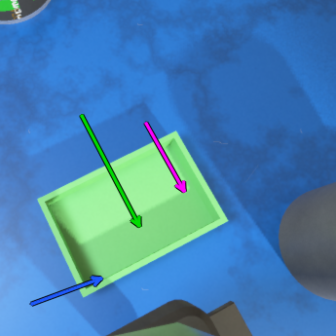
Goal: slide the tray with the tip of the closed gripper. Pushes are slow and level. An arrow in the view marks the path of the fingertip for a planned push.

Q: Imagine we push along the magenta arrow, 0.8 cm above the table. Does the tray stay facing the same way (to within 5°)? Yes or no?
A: No
